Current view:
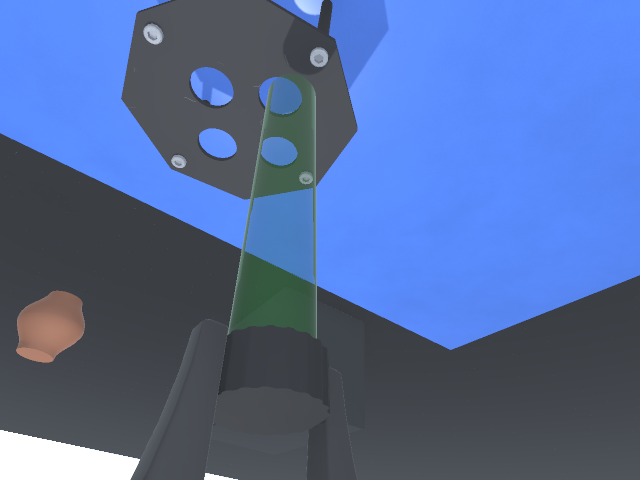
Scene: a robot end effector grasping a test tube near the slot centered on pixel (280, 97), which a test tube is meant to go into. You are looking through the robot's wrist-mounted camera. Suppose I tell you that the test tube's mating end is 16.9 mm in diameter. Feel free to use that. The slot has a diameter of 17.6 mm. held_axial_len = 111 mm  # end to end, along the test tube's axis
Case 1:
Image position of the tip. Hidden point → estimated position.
(292, 95)
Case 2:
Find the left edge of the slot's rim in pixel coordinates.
(258, 91)
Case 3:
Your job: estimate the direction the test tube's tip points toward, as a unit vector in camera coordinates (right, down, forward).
[-0.01, -0.72, 0.69]
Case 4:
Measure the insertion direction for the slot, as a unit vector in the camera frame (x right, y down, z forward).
[0.07, -0.76, 0.65]
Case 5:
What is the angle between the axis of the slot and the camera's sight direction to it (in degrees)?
31
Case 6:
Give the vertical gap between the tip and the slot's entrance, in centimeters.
1.58
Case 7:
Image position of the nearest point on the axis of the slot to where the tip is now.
(274, 120)
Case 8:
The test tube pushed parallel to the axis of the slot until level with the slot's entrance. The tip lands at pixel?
(296, 73)
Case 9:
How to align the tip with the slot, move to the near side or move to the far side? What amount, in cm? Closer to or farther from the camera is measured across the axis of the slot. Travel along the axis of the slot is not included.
1.18 cm to the far side
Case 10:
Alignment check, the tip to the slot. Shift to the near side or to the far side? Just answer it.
far side
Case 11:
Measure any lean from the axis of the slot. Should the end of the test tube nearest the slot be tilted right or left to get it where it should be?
right
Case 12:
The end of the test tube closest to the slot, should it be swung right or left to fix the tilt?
It should be swung right.
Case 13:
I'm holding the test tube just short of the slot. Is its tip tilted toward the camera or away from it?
Away from the camera.
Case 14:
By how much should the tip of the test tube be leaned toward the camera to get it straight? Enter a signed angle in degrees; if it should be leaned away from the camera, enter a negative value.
4°
